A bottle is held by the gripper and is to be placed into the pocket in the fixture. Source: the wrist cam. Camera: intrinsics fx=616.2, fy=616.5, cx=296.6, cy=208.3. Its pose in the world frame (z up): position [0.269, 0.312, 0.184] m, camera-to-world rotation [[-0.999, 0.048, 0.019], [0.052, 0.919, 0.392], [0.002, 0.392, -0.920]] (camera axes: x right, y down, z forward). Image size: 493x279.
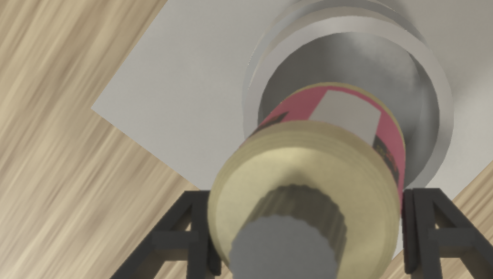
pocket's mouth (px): (348, 125)

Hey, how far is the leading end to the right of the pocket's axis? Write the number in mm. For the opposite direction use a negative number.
-4.4
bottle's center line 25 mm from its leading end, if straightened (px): (341, 194)

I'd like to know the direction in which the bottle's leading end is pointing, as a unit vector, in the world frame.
[-0.19, 0.01, -0.98]
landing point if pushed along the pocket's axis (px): (331, 142)

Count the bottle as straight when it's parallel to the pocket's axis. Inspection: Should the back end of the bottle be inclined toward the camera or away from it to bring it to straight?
The back end should be inclined 2.9° away from the camera.

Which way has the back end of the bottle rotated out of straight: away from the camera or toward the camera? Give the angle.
Toward the camera, 2.9°

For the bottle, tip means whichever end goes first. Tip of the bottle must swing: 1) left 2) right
1

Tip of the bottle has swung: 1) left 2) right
2
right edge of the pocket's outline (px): (438, 103)
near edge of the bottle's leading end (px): (319, 91)

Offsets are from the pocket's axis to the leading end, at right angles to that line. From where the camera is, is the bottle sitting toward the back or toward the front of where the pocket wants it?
back

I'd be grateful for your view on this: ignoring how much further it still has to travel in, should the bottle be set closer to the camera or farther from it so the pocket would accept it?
closer
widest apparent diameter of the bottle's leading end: 124 px
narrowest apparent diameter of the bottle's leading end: 117 px

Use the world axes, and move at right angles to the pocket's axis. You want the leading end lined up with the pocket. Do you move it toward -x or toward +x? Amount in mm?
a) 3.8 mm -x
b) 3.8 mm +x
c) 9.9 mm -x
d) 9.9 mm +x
a

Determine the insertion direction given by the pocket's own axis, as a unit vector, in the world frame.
[0.00, 0.00, -1.00]
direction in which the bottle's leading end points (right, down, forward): [0.19, -0.38, 0.90]

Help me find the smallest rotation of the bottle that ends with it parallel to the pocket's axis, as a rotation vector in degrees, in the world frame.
[-1, -11, 0]
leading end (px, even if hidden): (333, 151)

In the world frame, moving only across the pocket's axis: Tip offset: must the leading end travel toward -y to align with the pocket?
yes
